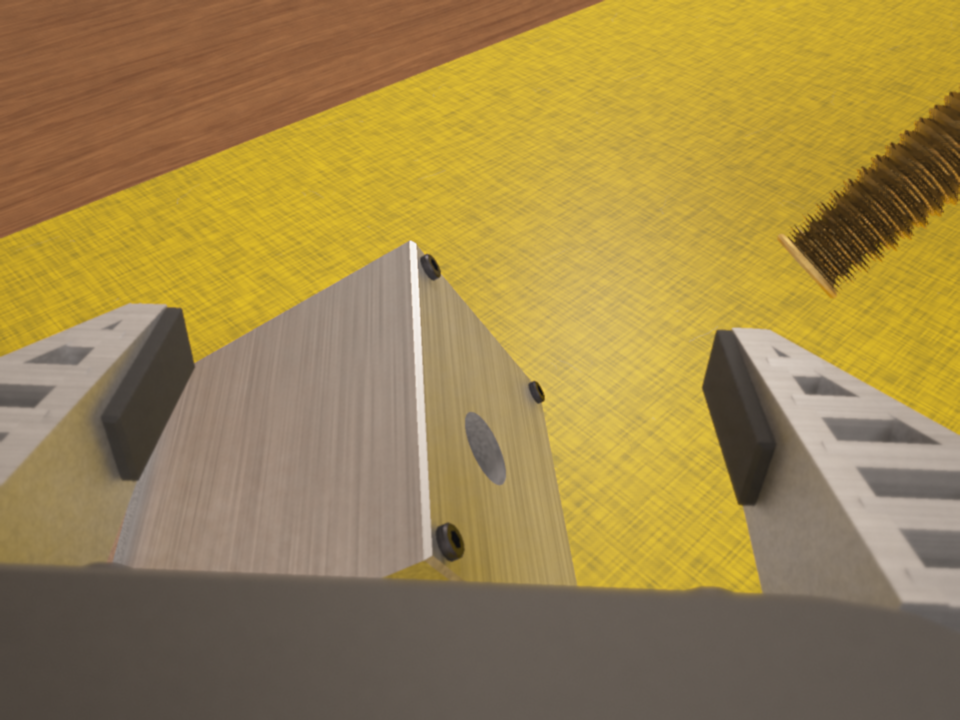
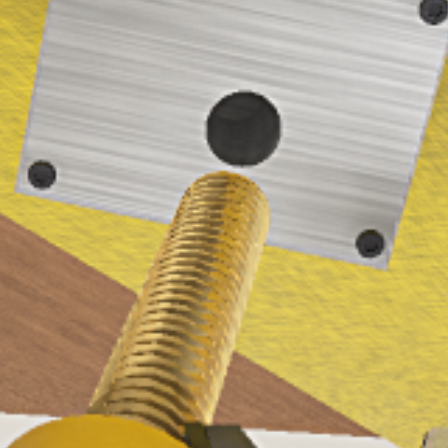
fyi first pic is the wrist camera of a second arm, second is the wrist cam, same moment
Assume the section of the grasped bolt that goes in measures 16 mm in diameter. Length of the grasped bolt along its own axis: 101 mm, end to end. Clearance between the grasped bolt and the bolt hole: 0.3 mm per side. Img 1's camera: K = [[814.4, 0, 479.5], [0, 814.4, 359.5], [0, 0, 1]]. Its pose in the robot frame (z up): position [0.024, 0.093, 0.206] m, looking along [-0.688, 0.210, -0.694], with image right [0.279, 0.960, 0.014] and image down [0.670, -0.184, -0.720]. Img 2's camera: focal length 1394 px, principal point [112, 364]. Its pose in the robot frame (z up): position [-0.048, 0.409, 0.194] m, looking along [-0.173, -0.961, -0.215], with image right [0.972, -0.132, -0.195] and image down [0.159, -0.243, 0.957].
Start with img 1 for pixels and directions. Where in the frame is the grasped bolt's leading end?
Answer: [803, 268]
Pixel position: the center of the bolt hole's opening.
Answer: [485, 448]
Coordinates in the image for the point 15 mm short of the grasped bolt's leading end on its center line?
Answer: [873, 212]
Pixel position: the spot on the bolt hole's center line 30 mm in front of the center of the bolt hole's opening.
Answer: [615, 388]
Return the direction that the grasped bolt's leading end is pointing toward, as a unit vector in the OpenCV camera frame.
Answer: [-0.69, 0.63, 0.35]
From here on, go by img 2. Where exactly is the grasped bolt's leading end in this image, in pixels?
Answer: [225, 212]
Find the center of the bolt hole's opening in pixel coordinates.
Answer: [243, 129]
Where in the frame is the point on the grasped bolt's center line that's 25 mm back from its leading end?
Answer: [200, 279]
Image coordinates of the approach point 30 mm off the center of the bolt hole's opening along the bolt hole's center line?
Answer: [248, 156]
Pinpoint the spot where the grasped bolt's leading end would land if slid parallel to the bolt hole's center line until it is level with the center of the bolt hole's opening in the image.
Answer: [217, 137]
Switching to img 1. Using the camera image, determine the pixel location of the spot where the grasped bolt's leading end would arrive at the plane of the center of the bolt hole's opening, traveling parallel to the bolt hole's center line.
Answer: [476, 422]
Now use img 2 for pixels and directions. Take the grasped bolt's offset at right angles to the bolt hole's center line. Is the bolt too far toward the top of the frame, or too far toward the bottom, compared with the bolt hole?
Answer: Too far toward the bottom
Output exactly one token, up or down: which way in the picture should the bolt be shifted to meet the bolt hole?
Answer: up
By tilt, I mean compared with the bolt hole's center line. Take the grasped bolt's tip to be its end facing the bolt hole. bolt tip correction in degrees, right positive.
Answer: -10
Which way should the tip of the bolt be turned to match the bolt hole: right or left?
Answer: Left
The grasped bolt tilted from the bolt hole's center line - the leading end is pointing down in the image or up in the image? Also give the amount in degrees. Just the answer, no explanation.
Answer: 11 degrees up
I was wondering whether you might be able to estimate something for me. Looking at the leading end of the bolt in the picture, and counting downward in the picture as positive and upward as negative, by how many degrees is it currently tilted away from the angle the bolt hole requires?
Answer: -11°
